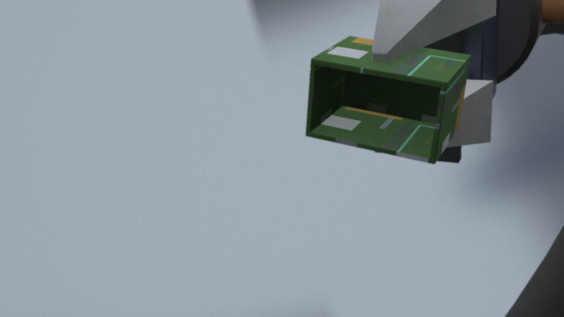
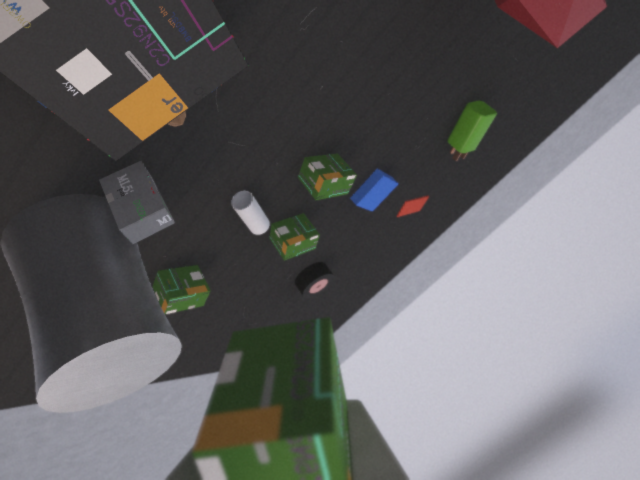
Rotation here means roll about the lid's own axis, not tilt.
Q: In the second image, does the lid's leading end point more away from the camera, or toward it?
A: away
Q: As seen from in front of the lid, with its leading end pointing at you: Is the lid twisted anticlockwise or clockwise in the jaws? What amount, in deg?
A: 8° clockwise
